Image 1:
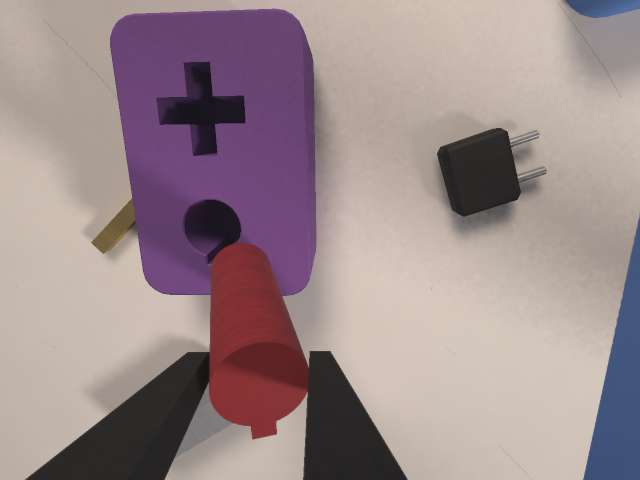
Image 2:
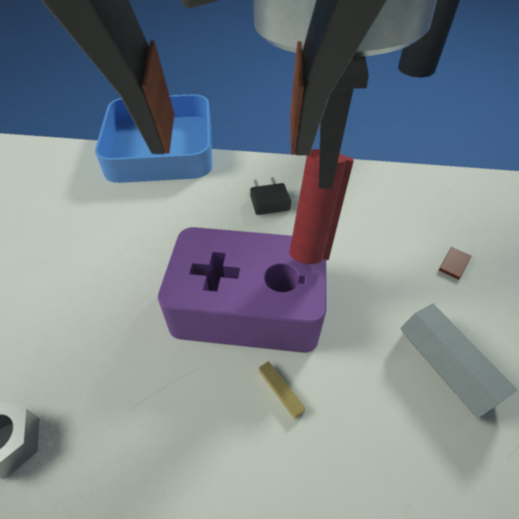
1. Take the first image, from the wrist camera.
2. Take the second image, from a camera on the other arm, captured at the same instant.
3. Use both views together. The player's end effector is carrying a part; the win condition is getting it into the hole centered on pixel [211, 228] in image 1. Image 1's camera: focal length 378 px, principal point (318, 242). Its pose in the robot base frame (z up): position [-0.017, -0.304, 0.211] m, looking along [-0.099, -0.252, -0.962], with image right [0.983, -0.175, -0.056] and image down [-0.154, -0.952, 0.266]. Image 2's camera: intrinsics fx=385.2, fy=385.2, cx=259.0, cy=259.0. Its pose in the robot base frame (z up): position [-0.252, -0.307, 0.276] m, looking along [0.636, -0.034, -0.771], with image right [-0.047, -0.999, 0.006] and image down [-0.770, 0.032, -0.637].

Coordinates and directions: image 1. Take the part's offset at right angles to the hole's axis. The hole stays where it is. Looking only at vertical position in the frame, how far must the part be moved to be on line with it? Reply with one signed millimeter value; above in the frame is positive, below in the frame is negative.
+16 mm
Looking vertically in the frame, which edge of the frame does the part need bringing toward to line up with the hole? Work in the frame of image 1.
The top edge
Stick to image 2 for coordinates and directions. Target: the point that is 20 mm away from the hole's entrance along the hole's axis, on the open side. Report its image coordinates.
(283, 260)
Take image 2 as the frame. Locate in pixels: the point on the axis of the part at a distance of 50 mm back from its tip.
(319, 192)
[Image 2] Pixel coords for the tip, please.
(306, 254)
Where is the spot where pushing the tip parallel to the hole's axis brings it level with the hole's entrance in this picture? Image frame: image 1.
(247, 262)
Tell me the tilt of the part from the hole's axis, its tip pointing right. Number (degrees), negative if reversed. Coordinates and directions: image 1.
-18
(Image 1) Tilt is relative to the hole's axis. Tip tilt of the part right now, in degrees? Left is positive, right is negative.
+18°
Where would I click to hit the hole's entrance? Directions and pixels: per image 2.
(282, 277)
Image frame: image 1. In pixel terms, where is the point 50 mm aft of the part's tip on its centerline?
(252, 332)
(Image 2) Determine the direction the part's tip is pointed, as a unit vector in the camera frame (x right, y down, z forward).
[-0.11, 0.83, 0.54]
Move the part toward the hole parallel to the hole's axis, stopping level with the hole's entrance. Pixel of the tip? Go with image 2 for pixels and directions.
(304, 263)
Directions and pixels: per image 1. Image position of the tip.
(241, 270)
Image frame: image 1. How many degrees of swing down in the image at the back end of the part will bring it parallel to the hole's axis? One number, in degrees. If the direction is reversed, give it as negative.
-4
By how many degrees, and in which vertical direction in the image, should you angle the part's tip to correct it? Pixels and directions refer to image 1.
4° down
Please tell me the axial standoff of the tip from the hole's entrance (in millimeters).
11 mm
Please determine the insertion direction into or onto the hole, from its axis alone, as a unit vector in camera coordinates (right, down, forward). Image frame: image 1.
[0.06, -0.27, 0.96]
